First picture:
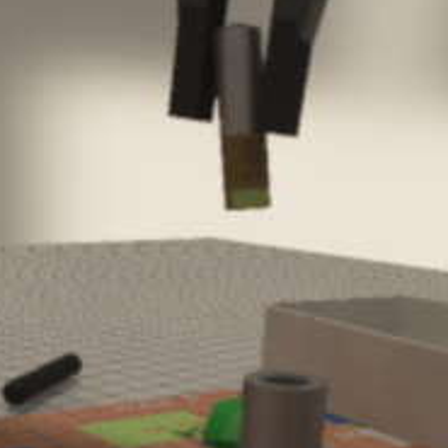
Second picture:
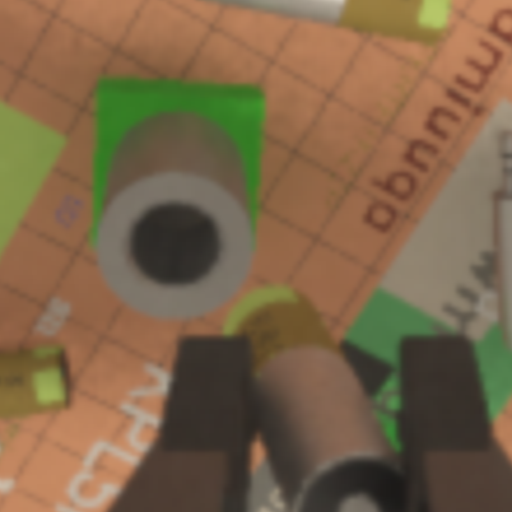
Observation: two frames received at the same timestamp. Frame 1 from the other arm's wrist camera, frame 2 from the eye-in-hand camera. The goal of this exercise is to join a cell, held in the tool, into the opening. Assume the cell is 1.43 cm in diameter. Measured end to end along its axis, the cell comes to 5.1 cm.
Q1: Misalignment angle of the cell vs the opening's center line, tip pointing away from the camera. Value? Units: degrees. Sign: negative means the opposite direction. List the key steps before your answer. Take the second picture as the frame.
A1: Tip at (272, 331)
30 mm back along its center line: (317, 428)
If it were straight, that would be at (285, 431)
The difference has a component of 0.5 px closer to the camera
At about 7.28 px/mm, that's 0.5 / 7.28 = 0.1 mm
Its rear end leans asin(0.1 / 30) = 0° that way
Final answer: 0
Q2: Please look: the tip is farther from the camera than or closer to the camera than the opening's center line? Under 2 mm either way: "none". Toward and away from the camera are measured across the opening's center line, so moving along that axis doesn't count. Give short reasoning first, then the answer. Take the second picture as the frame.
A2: The second picture: tip at (272, 331), opening at (175, 247)
The first picture: tip at (247, 209), opening at (285, 379)
Let g be the gap along the axis, d the offset away from the second picture's camera, and s the offset to the right in the second picture
s ≈ 14.6 mm
In the second picture it looks 11.6 mm out along the axis: 0.35 g + 0.93 d - 0.08 s = 11.6
In the first picture it looks 50.5 mm out along the axis: 0.98 g + 0.21 d + 0.05 s = 50.5
Solving: g = 52.0 mm, d = -5.9 mm
Final answer: closer
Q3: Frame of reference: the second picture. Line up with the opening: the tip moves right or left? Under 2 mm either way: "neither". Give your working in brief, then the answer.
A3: Tip at (272, 331), opening at (175, 247)
Gap along the axis ≈ 52.2 mm
Pushed straight in, it lands at (256, 211)
Its miss has a component of 82.5 px right
Scale that way ≈ 5.66 px/mm
Offset = 82.5 / 5.66 = 14.6 mm
Final answer: left
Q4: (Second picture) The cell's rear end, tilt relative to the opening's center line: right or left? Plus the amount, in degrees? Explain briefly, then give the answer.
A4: Tip at (272, 331)
30 mm back along its center line: (317, 428)
If it were straight, that would be at (285, 431)
The difference has a component of 31.6 px right
At about 8.16 px/mm, that's 31.6 / 8.16 = 3.9 mm
Its rear end leans asin(3.9 / 30) = 7° that way, so its tip points left
Final answer: 7° right
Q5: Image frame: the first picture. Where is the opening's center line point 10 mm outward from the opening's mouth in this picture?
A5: (288, 348)
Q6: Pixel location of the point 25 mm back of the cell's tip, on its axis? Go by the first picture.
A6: (242, 121)
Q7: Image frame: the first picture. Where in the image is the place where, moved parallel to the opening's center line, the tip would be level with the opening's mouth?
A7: (237, 377)
